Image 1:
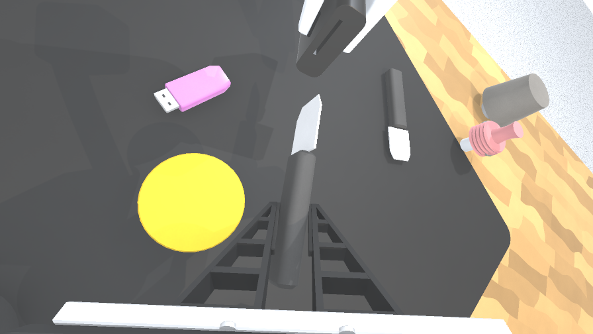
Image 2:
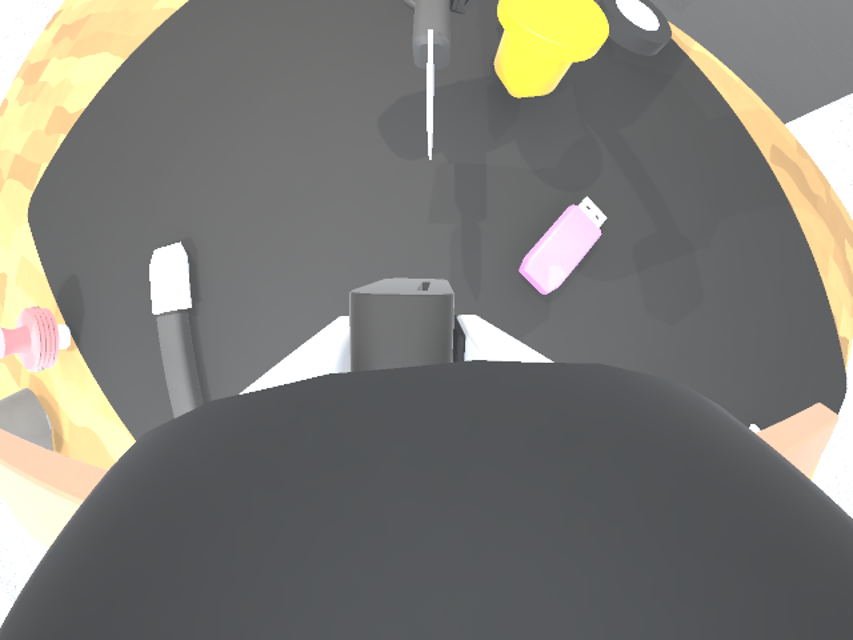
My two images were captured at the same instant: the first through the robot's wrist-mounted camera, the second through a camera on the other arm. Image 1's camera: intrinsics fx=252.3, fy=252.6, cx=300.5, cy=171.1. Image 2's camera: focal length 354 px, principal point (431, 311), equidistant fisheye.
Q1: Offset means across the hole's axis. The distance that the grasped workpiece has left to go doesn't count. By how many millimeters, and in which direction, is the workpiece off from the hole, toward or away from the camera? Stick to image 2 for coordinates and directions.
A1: 13.6 mm away from the camera

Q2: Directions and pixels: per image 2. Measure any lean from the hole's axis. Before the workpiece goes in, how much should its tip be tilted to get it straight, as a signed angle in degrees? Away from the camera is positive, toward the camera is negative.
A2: +8°
